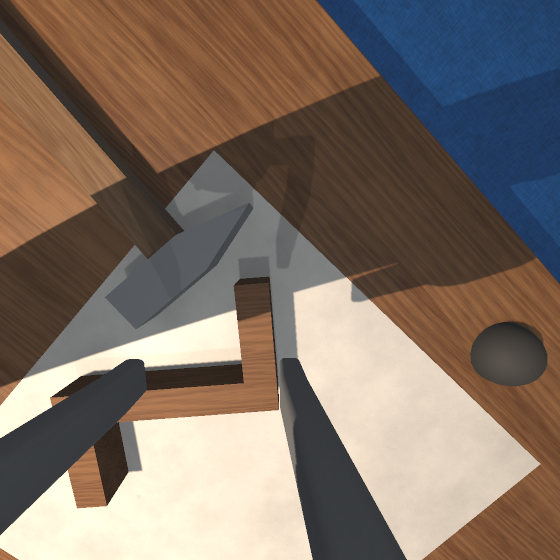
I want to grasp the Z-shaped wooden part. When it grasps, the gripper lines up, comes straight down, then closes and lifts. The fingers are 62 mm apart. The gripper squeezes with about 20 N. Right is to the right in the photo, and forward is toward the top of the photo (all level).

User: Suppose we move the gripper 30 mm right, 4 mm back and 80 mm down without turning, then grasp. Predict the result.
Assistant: It's held firmly, and lifts cleanly.

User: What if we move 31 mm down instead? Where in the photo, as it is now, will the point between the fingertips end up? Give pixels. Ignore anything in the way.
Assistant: [226, 347]

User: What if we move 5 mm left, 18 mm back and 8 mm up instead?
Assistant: [199, 424]

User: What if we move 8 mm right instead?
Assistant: [229, 375]

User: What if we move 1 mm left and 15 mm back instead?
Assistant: [212, 404]
